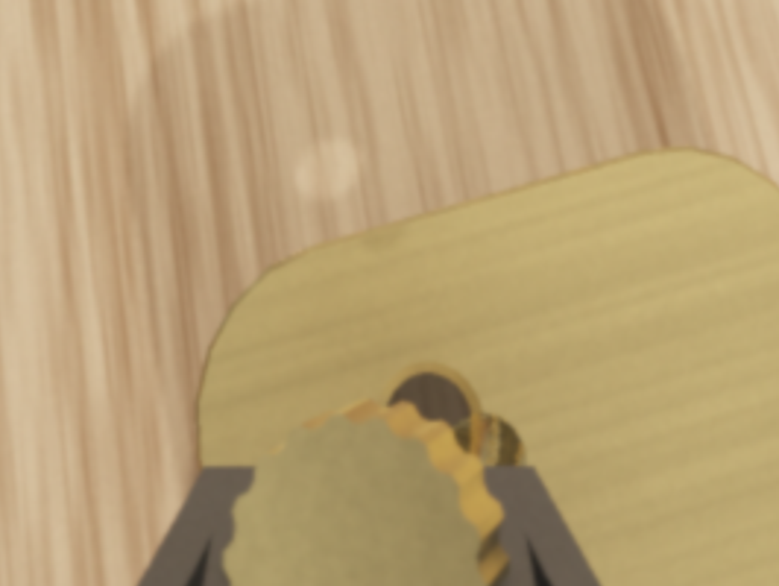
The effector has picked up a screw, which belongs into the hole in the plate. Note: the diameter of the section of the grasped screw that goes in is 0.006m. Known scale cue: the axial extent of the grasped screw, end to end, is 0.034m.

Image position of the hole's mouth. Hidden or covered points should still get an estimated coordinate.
(428, 426)
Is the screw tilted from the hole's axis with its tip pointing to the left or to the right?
right
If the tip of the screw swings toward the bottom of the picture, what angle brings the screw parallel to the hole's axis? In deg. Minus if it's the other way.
-0.1
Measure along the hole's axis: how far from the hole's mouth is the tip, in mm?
Unclear from nearly end-on: about 12 to 27 mm. A look from the side would settle it.
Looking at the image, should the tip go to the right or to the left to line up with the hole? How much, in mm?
3.9 mm left
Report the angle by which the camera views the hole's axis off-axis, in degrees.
8.3
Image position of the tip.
(489, 458)
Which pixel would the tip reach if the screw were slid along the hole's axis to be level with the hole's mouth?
(475, 425)
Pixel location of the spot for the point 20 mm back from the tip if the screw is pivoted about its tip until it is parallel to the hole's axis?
(514, 520)
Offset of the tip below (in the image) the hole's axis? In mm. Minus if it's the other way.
-0.1
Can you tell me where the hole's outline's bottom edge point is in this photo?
(429, 481)
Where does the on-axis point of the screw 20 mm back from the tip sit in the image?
(421, 516)
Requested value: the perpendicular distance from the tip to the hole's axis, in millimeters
3.9
